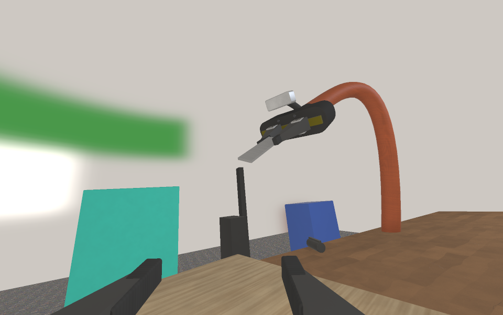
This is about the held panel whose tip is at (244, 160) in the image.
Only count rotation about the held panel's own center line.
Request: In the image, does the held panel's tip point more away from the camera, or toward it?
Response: Toward
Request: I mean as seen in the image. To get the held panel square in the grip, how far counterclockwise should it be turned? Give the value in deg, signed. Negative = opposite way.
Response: 18
